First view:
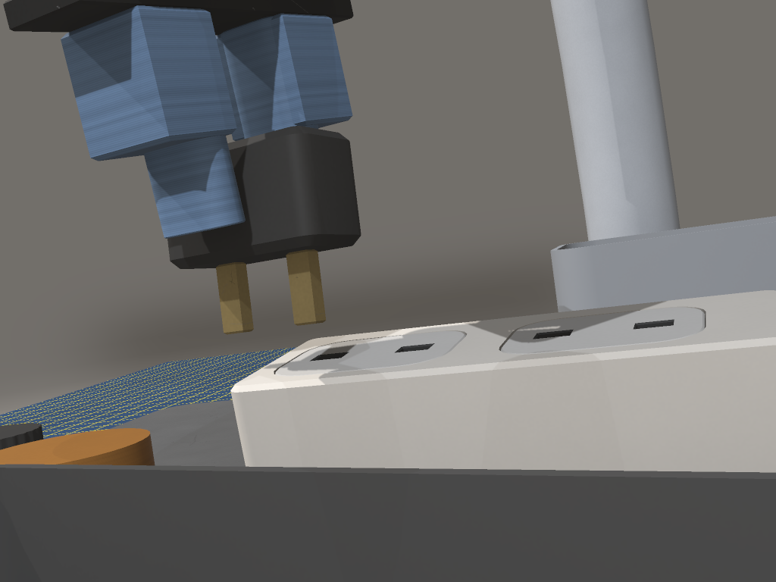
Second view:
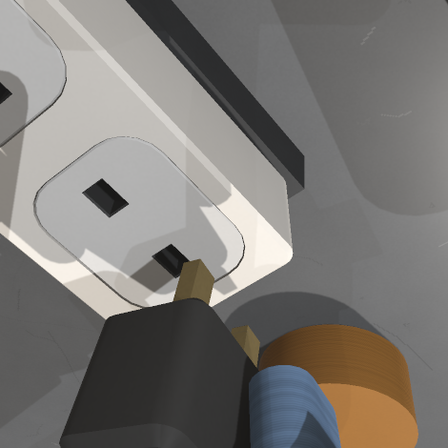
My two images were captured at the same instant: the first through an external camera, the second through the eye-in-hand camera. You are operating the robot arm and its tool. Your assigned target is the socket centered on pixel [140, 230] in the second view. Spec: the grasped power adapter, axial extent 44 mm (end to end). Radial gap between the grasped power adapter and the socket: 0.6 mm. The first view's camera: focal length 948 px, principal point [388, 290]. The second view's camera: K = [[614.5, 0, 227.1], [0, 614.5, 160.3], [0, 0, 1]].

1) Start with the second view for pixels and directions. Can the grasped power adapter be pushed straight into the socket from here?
No. Swing the grasped power adapter's back end 6° right and 8° closer to the camera, pivoting on its tip. Turn it 12° counterclockwise, as seen from its back end. Shift the grasped power adapter 20 mm left and 9 mm closer to the camera. Then slide it straight in.
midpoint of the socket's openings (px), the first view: [371, 352]
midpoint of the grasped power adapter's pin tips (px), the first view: [273, 328]
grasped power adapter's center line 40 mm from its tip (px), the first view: [254, 163]
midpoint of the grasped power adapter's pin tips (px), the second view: [224, 302]
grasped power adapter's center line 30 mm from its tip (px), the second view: [197, 434]
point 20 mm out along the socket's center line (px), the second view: [125, 294]
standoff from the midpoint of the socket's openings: 10 mm
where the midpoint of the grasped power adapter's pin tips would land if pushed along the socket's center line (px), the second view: [225, 272]
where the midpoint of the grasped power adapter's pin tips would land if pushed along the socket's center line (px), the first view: [281, 367]
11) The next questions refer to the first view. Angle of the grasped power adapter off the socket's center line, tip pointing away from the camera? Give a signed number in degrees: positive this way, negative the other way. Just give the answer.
-9
